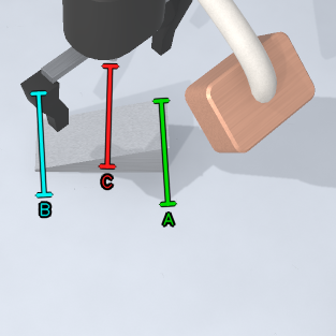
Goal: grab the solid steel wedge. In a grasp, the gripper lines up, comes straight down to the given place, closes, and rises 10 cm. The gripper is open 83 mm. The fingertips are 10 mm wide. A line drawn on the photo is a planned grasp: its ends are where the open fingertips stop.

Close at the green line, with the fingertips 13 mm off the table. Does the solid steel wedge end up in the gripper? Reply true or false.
true
